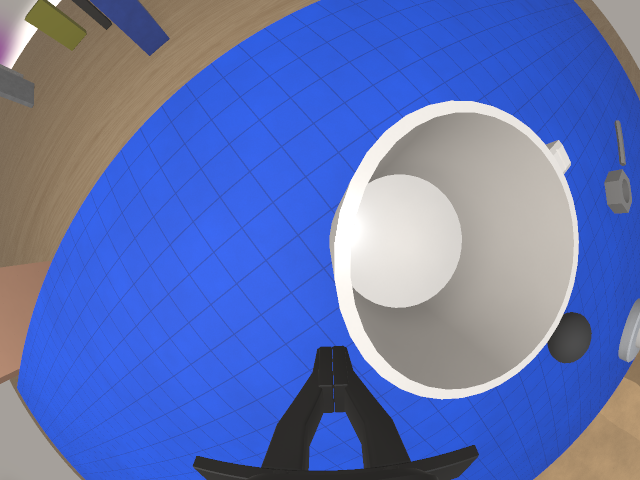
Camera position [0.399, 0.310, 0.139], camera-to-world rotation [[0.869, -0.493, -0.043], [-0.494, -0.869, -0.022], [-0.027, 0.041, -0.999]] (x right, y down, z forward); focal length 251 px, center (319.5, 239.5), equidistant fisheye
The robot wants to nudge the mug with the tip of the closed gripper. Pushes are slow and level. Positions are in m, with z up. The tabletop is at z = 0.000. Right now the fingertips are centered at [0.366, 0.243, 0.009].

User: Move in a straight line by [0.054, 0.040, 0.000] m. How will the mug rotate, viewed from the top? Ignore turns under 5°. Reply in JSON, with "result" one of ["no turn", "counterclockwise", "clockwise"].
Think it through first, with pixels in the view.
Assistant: The push goes from [332, 360] to [386, 255].
In the view, it goes mostly up.
The center of mass is at [435, 237]. Projected to the push's height, it's at [415, 236].
The push's line passes left of the center of mass.
Pushing up, left of the center of mass, turns it clockwise.
Answer: {"result": "clockwise"}
